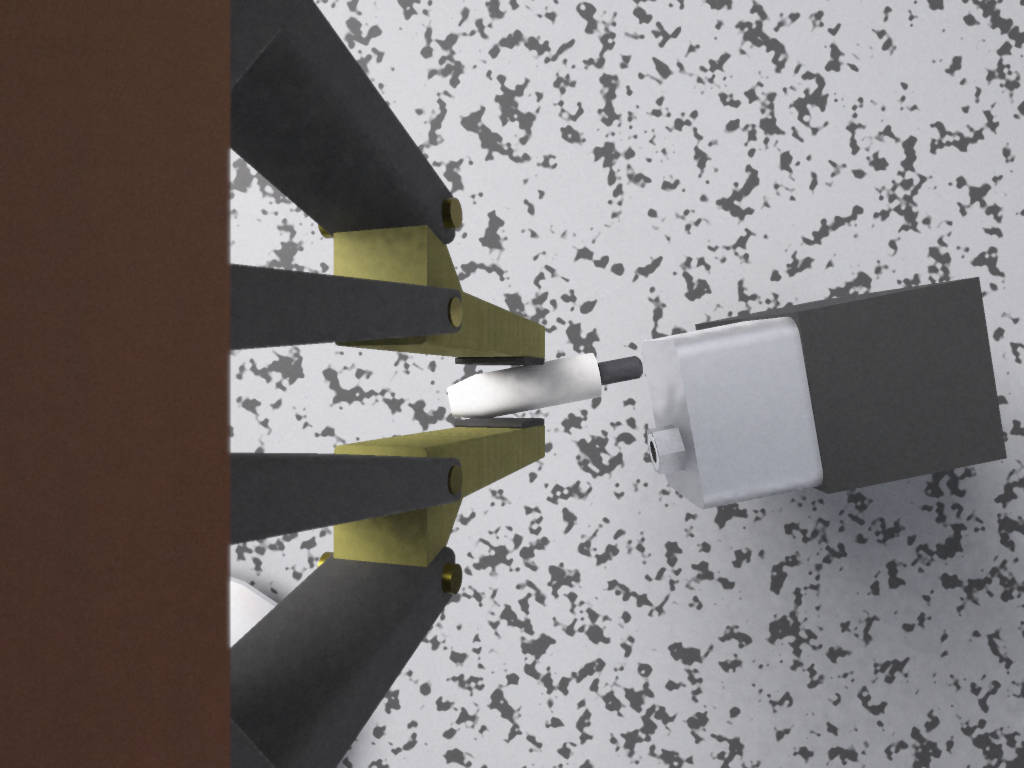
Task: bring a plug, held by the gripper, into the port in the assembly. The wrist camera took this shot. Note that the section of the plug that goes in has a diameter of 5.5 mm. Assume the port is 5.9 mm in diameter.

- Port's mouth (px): [653, 451]
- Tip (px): [640, 366]
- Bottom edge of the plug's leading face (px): [642, 374]
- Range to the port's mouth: 18.4 cm
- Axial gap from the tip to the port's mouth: 2 mm
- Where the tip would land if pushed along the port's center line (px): [650, 364]
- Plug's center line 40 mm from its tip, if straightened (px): [476, 398]
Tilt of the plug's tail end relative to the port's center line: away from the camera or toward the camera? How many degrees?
Toward, 2 deg
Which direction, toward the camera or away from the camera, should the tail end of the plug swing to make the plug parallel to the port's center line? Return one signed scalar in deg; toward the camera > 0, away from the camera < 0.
-2
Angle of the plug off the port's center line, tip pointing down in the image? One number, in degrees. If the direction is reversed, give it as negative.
0
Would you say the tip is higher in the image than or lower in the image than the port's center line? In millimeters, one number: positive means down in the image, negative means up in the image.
-21
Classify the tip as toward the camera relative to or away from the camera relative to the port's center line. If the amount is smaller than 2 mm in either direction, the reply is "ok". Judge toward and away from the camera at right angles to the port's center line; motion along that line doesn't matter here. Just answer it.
Toward
